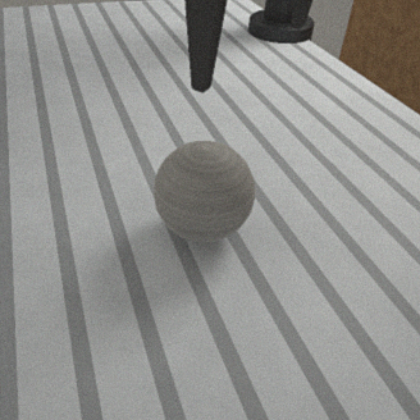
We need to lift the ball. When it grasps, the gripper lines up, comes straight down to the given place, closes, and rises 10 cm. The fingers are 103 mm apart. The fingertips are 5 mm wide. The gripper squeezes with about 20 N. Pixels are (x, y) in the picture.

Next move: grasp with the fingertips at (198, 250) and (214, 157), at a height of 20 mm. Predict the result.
It's held firmly, and lifts cleanly.
